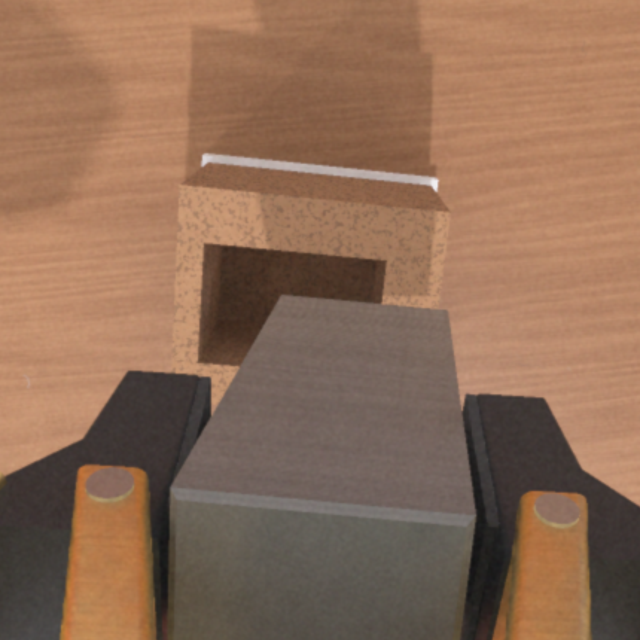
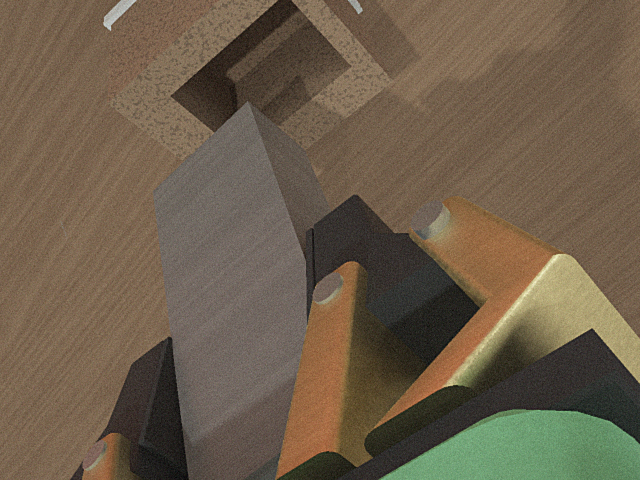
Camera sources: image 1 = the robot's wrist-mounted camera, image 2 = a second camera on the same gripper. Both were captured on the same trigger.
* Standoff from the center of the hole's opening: 21 mm
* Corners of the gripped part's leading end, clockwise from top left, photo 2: [158, 188], [247, 104], [298, 148], [212, 225]
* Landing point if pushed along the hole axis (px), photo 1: [358, 318]
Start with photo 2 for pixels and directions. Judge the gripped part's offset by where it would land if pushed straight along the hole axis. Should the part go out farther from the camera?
No
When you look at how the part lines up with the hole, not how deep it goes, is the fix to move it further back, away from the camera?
No
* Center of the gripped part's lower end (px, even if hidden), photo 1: [360, 350]
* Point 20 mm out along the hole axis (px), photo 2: [274, 128]
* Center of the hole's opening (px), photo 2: [261, 81]
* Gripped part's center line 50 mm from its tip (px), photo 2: [274, 333]
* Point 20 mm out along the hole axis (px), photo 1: [285, 342]
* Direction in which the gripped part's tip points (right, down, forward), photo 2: [-0.25, -0.63, 0.74]
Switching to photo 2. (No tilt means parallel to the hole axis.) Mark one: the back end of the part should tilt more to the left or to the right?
left
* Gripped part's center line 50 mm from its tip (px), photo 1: [338, 467]
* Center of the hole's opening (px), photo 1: [291, 312]
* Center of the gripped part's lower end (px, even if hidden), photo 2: [228, 168]
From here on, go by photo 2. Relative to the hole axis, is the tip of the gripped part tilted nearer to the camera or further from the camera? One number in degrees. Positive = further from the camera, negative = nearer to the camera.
2.5
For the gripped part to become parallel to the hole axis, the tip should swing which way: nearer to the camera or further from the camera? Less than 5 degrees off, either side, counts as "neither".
neither
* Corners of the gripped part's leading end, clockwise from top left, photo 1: [286, 298], [442, 313], [433, 400], [281, 386]
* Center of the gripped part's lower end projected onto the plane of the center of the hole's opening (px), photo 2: [220, 116]
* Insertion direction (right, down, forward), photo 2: [-0.19, -0.67, 0.71]
